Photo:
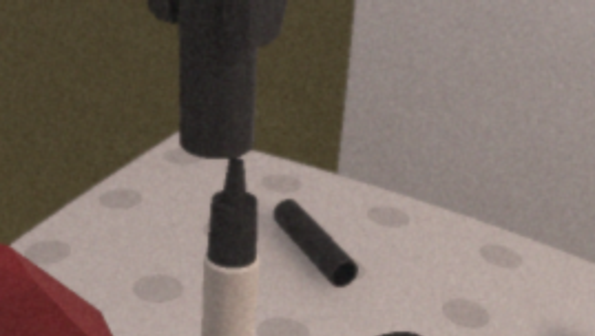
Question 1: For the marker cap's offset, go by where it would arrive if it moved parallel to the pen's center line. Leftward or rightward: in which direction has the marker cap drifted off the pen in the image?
Leftward
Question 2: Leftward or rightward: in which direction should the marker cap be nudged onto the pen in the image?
Rightward
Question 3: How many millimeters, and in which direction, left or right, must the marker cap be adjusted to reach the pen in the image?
3.4 mm, right
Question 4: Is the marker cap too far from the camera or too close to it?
Too far from the camera, by 3.6 mm.
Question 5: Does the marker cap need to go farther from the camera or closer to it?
Closer to the camera, by 3.6 mm.
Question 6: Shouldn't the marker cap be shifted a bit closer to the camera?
Yes
